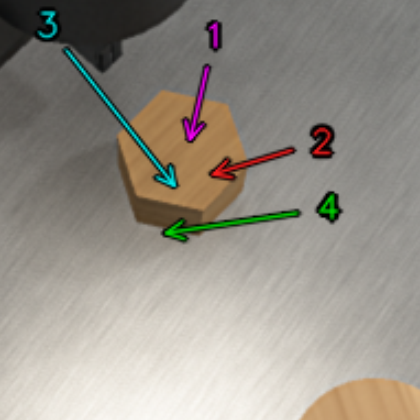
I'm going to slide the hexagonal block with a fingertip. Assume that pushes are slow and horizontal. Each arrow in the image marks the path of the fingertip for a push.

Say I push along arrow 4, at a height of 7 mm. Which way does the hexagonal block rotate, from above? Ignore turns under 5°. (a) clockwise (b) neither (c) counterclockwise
a
